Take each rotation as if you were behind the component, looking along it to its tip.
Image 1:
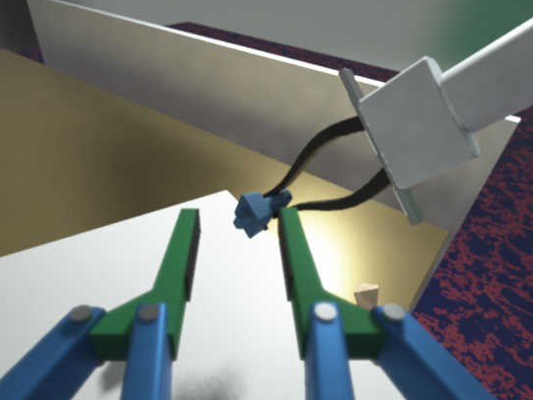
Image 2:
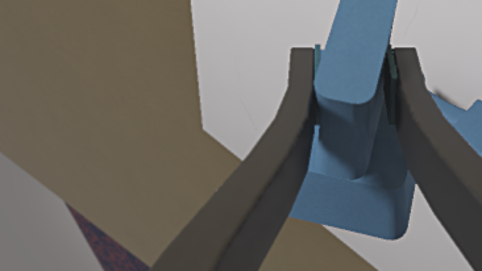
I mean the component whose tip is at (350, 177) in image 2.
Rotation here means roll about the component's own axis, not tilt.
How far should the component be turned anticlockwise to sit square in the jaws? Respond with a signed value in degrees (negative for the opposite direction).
14

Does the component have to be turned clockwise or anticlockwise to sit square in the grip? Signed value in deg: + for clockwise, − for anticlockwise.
-14
